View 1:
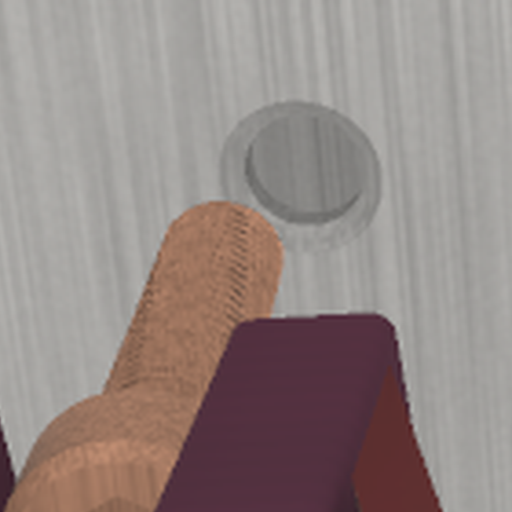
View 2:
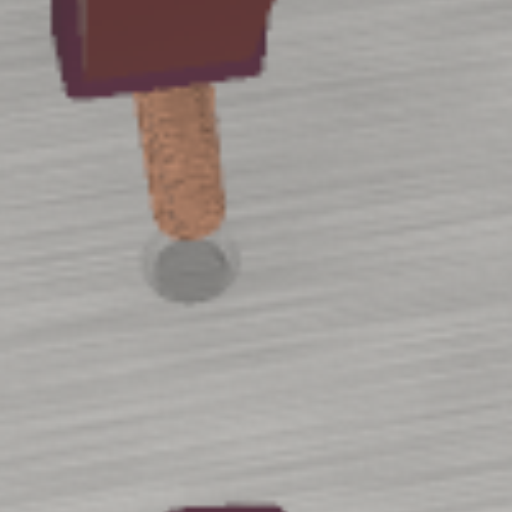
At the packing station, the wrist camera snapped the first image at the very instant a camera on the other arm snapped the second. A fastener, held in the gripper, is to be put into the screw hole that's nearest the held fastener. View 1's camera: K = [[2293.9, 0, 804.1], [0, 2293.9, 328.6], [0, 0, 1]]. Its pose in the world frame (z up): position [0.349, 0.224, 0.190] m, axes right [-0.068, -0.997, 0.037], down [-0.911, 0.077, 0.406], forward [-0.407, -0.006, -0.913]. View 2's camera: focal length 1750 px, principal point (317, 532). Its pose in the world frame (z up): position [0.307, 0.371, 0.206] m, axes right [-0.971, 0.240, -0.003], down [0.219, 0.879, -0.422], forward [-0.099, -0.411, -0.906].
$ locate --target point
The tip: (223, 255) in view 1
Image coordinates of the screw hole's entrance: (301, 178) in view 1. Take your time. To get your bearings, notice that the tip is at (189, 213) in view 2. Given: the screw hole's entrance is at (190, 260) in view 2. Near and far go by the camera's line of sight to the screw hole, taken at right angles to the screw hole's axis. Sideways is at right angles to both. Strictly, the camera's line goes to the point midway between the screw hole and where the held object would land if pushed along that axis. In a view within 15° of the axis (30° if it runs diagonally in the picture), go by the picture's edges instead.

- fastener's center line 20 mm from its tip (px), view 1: (182, 383)
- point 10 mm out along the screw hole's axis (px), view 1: (276, 230)
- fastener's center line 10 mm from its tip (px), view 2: (181, 150)
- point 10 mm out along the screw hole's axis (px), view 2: (184, 209)
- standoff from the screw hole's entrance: 13.2 mm
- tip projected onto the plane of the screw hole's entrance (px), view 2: (197, 281)
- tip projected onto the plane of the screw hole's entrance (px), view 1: (259, 184)

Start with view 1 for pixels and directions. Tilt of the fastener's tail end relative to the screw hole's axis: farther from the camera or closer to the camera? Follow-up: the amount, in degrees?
2.4 deg closer

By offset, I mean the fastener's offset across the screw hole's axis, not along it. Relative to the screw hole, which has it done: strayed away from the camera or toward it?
away

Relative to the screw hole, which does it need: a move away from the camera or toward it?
toward

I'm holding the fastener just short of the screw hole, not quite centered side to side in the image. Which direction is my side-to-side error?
Leftward.
